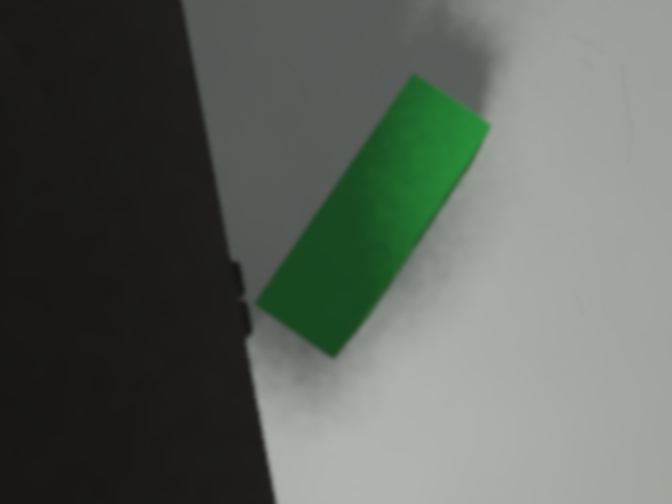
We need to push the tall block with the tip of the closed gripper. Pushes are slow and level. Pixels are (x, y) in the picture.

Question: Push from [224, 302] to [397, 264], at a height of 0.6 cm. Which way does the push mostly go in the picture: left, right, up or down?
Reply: right

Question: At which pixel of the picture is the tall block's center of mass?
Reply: [386, 219]

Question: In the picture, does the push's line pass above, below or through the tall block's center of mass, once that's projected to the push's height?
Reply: Below it

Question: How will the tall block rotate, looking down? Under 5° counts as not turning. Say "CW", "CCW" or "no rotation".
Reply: CCW
